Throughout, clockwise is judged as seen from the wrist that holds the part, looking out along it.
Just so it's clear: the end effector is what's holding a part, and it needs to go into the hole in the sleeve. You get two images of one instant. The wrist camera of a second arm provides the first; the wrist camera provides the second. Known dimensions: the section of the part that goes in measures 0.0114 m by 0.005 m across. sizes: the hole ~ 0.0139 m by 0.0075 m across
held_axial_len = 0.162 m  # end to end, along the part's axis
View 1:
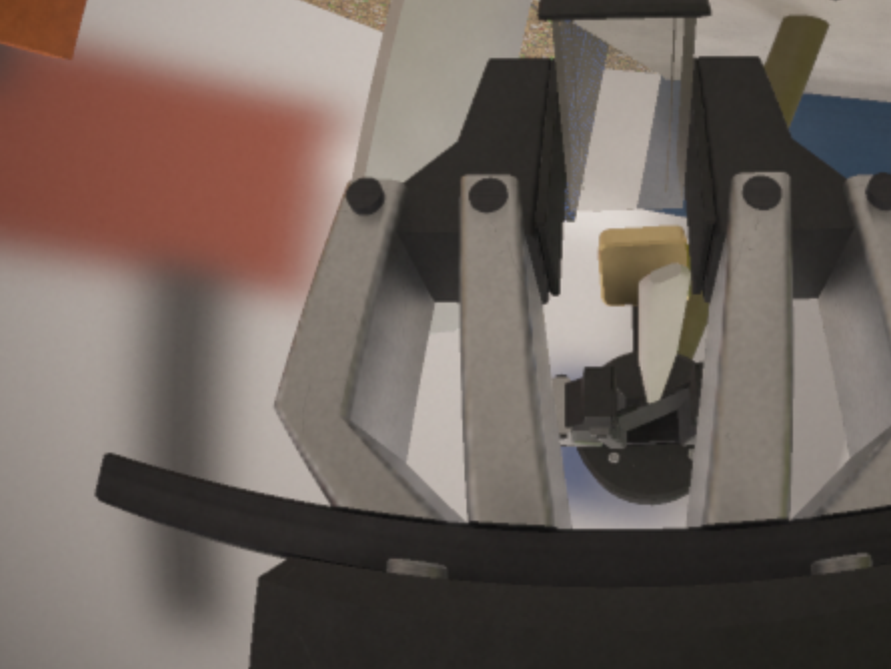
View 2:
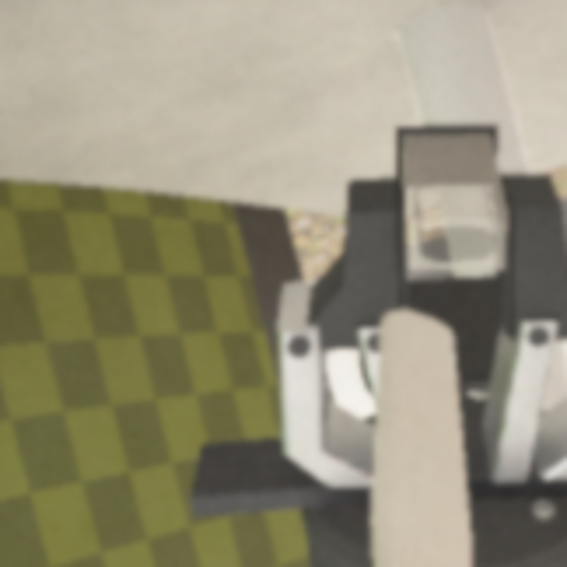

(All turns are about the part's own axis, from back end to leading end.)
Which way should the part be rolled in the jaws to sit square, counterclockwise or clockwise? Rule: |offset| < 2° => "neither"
counterclockwise
